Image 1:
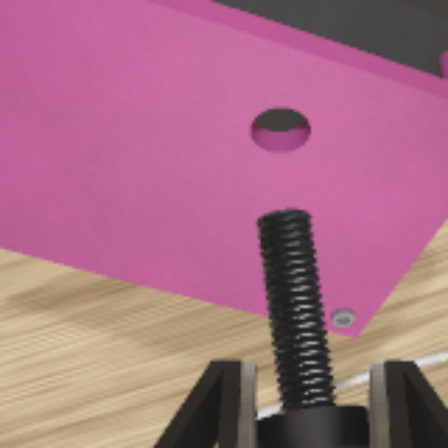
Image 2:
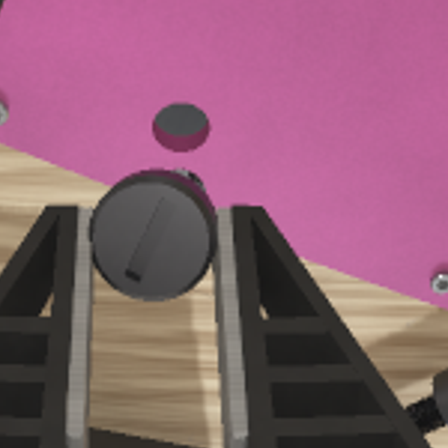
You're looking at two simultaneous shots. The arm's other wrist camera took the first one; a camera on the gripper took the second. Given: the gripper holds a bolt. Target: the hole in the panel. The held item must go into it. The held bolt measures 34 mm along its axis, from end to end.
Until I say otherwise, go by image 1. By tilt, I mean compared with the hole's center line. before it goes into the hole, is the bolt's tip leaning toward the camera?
yes
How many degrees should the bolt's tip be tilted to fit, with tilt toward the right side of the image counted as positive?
5°
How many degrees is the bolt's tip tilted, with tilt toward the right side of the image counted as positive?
-5°
